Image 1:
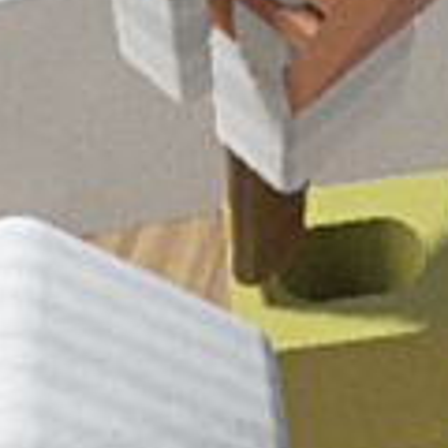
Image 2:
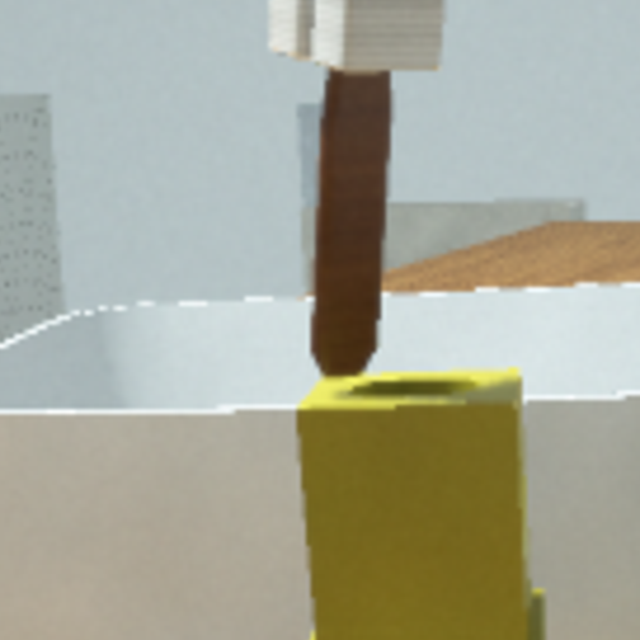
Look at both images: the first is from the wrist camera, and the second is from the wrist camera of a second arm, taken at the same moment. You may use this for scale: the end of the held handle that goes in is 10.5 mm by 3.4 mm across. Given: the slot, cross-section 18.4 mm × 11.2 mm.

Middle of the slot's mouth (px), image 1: (349, 258)
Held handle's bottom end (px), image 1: (268, 267)
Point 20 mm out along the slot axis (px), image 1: (333, 159)
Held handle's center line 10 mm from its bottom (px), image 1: (269, 231)
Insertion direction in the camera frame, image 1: [0.15, 0.35, 0.93]
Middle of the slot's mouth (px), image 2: (413, 387)
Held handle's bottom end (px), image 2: (343, 374)
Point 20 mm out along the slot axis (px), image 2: (405, 246)
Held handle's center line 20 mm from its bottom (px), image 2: (350, 237)
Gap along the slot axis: 2.4 mm
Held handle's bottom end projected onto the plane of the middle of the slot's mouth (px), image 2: (344, 391)
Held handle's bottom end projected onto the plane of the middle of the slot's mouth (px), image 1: (271, 277)
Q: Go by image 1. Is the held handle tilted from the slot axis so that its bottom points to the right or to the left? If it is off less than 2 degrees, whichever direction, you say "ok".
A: Left
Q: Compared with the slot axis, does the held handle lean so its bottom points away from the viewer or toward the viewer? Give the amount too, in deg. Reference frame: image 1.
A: 10 degrees away
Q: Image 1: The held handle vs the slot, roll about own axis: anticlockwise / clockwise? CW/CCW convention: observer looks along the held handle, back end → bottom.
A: Anticlockwise
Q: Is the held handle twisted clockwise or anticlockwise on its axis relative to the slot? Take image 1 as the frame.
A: Anticlockwise
